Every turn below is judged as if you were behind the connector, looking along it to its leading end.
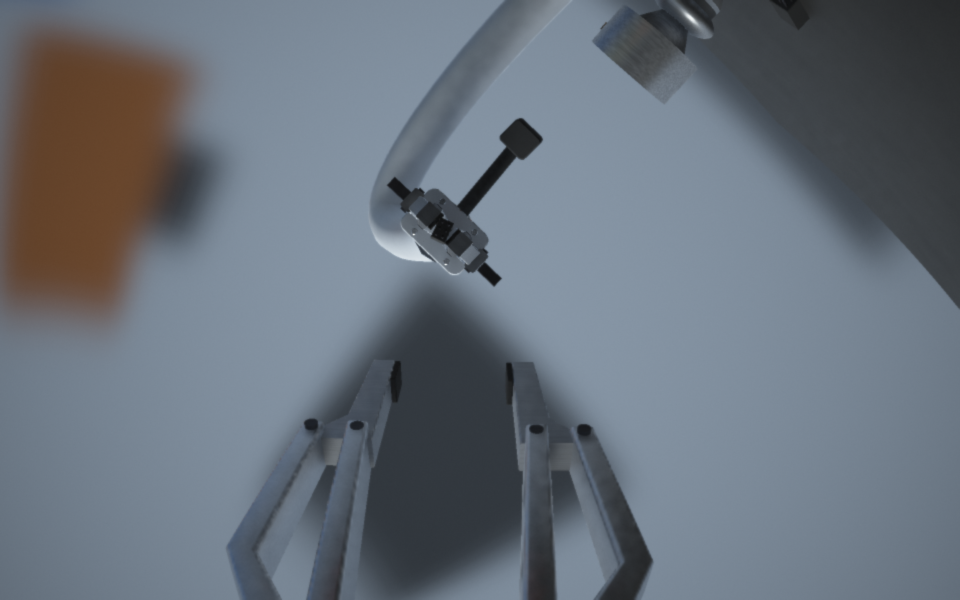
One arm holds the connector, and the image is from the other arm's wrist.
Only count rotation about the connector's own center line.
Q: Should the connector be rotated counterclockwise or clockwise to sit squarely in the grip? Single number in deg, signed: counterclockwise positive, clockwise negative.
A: 17

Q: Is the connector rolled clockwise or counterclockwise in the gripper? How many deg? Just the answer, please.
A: 17° clockwise
